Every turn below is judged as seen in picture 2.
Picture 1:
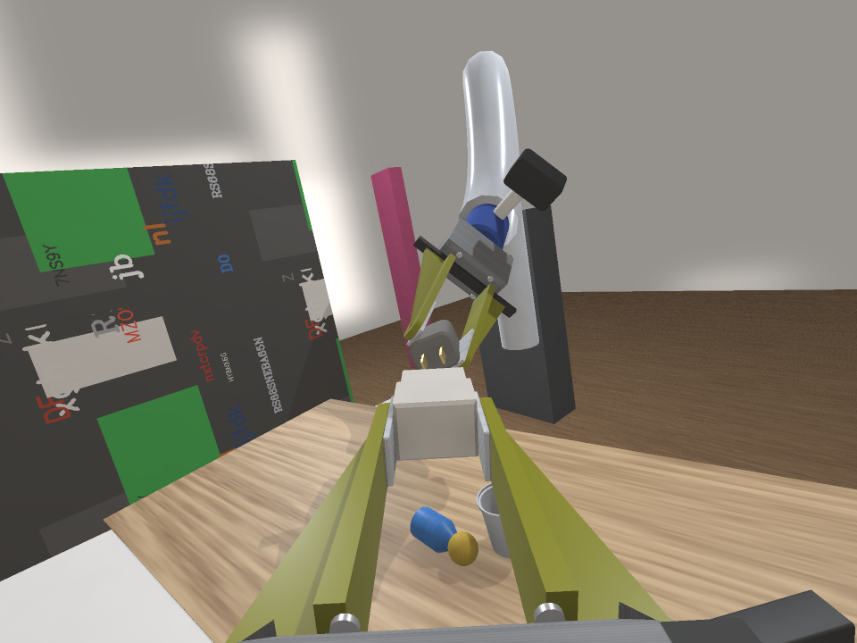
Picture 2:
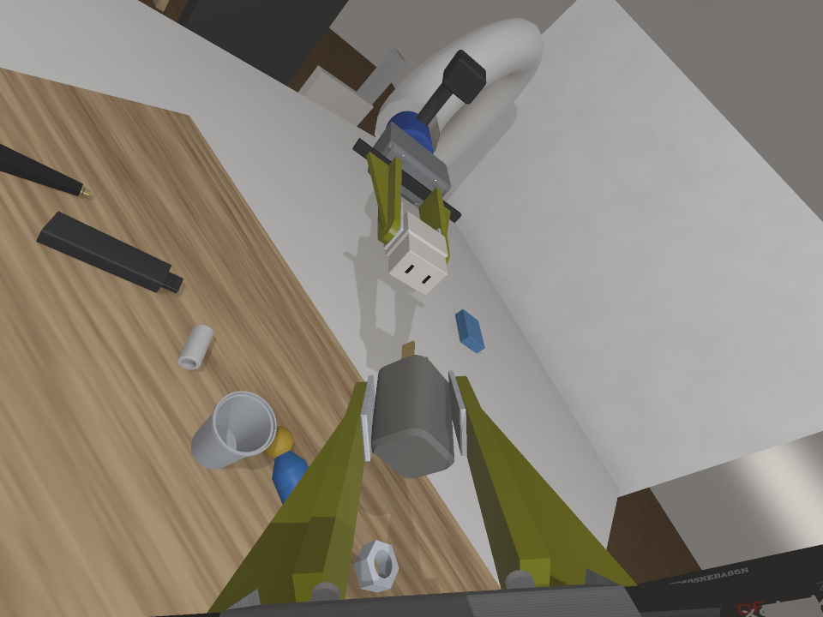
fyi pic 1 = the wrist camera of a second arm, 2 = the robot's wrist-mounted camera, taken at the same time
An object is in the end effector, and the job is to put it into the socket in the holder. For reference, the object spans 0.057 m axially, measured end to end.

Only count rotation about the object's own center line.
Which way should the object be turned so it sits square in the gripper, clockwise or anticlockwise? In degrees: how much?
30 deg clockwise

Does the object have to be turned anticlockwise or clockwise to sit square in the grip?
Clockwise
